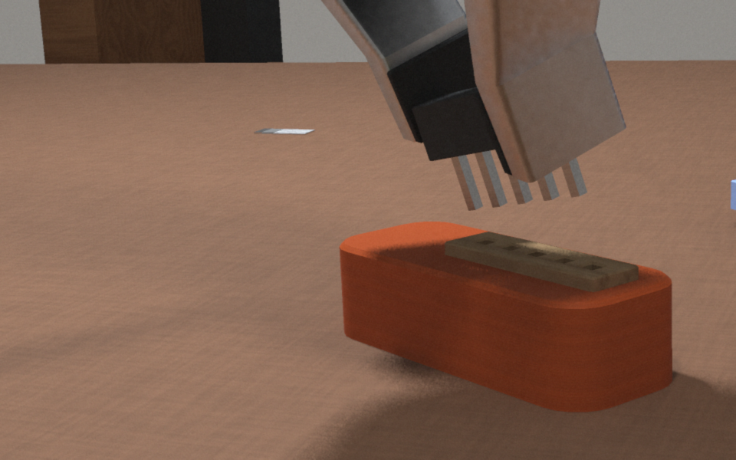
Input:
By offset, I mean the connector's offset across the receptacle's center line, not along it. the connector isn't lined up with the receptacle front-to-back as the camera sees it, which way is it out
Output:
back, away from the camera
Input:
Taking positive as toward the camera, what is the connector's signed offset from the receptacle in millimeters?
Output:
-2.2 mm
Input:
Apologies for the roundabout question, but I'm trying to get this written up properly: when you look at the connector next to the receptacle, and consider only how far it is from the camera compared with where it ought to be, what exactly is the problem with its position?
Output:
It's too far from the camera
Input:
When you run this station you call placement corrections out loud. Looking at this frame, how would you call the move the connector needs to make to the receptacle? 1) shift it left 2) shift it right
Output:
2
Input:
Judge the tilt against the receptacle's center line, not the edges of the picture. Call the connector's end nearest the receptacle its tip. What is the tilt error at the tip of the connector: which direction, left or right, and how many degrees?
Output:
Right, 16°
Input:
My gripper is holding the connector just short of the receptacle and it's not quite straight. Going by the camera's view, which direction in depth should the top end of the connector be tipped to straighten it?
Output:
Toward the camera
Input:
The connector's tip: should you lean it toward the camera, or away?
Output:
away
